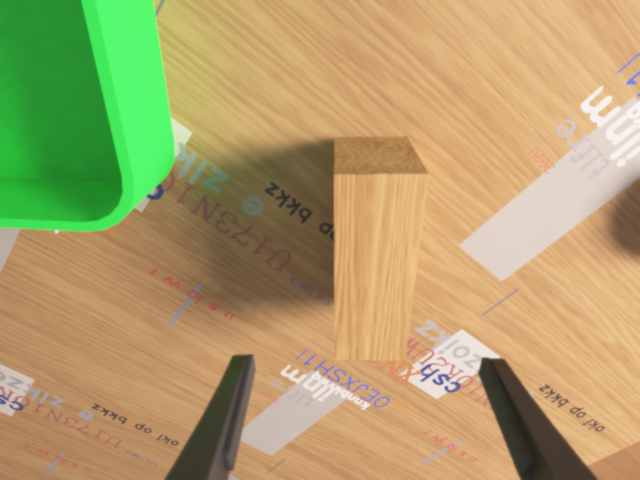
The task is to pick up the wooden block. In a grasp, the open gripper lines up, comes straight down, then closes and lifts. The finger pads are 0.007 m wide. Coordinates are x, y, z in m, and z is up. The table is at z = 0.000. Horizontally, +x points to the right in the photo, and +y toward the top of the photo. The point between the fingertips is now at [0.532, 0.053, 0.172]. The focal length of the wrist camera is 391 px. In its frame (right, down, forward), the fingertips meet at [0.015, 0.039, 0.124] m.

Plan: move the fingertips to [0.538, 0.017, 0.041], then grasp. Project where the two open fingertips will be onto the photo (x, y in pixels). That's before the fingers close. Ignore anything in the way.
[303, 246] and [412, 247]

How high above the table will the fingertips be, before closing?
0.041 m

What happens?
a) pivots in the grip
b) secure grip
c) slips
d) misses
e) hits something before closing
b

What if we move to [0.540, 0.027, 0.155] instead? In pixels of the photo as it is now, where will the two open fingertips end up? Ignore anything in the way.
[288, 374] and [471, 376]
